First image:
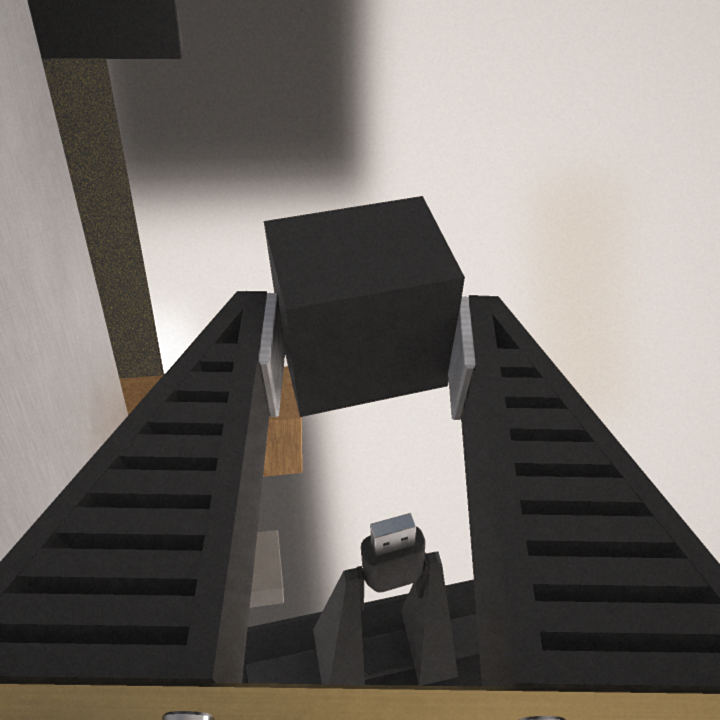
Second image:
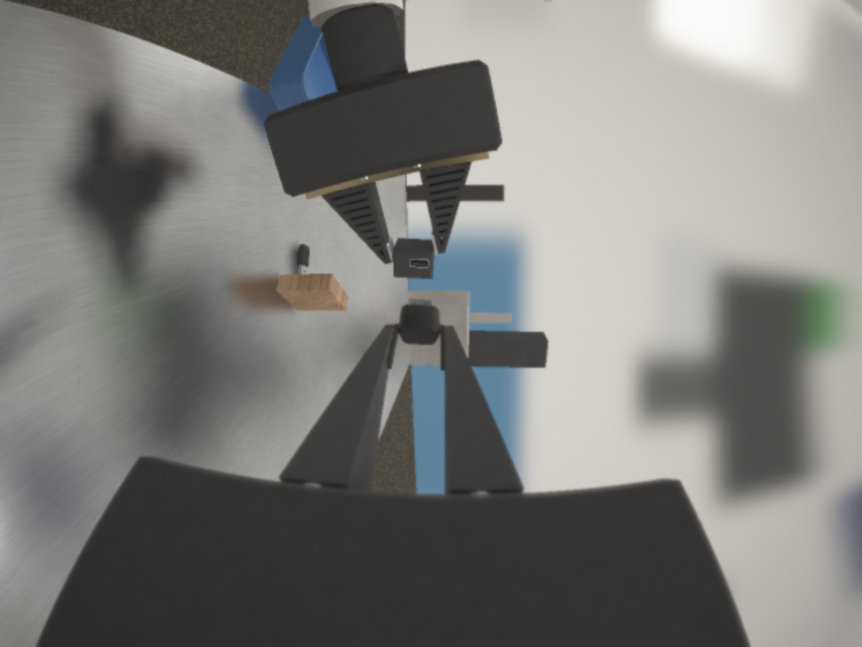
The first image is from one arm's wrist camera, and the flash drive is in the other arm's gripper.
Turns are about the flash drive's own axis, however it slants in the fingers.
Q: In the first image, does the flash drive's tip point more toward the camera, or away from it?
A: Toward

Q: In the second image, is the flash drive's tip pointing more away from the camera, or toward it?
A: Away

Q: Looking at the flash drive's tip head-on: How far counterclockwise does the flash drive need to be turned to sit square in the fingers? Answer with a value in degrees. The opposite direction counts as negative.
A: -4

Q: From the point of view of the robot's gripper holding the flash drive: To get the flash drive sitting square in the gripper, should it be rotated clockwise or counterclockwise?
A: Counterclockwise
